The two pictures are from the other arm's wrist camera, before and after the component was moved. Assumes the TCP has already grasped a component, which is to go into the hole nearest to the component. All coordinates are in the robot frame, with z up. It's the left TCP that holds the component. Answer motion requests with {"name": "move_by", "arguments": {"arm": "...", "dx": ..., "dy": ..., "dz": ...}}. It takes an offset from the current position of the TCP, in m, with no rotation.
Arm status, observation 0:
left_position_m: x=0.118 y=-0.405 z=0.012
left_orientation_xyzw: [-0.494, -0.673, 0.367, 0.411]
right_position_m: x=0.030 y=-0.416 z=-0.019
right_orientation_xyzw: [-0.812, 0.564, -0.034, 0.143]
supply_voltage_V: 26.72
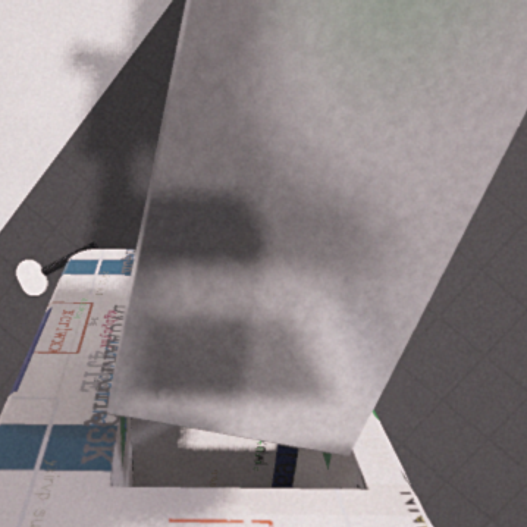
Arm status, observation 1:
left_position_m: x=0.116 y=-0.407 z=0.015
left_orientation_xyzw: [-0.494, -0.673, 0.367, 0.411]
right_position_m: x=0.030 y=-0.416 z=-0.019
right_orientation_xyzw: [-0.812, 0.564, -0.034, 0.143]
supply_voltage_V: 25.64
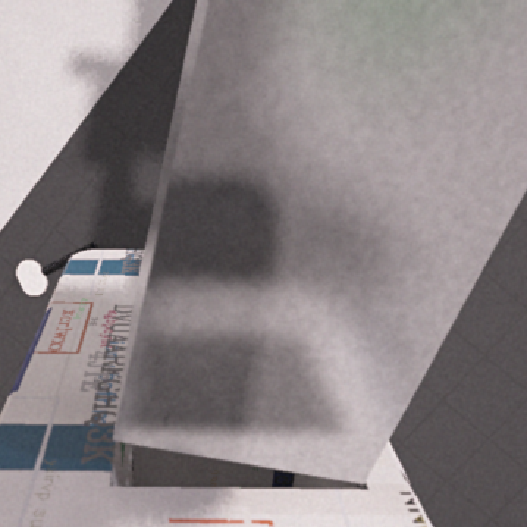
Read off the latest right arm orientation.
[-0.812, 0.564, -0.034, 0.143]
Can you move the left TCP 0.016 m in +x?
{"name": "move_by", "arguments": {"arm": "left", "dx": 0.016, "dy": 0.000, "dz": 0.000}}
